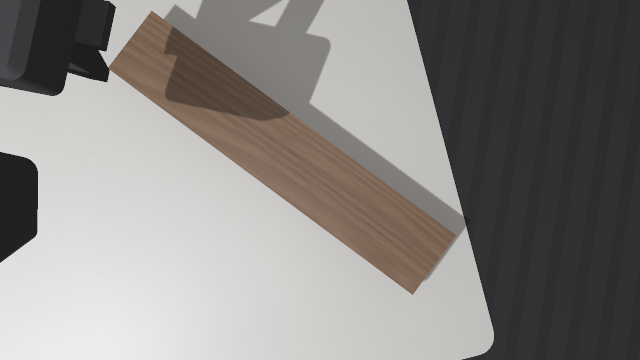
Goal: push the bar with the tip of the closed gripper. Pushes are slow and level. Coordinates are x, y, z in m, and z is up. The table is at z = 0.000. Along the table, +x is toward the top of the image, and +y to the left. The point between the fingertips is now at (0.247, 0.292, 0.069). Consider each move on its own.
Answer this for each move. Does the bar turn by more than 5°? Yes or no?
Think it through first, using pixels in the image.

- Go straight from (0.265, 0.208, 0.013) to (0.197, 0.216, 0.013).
Center of mass: (281, 152)
Path: (275, 68) to (261, 178)
Looking along the push, its line passes 0.010 m right of the center of mass.
Pushing on the right turns it counterclockwise.
Answer: Yes

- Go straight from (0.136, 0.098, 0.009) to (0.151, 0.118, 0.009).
Center of mass: (281, 152)
Path: (453, 277) to (421, 253)
Looking along the push, its line passes 0.001 m right of the center of mass.
That leaves almost no lever to turn it.
Answer: No

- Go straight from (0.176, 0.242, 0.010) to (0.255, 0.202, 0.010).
Center of mass: (281, 152)
Path: (219, 212) to (285, 86)
Looking along the push, its line passes 0.017 m left of the center of mass.
Pushing on the left turns it clockwise.
Answer: Yes

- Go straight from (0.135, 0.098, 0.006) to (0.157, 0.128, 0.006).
Center of mass: (281, 152)
Path: (451, 279) to (404, 243)
The line of the push goes through the center of mass.
That leaves almost no lever to turn it.
Answer: No

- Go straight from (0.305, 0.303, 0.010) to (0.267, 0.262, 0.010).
Center of mass: (281, 152)
Path: (122, 5) to (187, 65)
The line of the push goes through the center of mass.
That leaves almost no lever to turn it.
Answer: No

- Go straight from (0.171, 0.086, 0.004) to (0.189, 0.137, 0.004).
Center of mass: (281, 152)
Path: (469, 220) to (388, 191)
The line of the push goes through the center of mass.
That leaves almost no lever to turn it.
Answer: No
